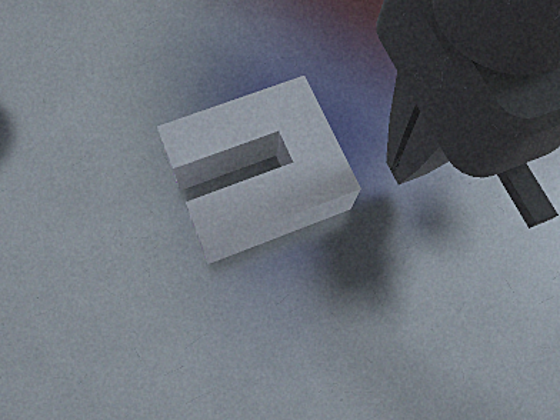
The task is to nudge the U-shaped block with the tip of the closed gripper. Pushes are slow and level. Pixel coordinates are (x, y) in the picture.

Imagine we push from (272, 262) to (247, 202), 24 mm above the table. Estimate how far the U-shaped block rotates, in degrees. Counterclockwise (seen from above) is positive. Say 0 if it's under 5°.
-7
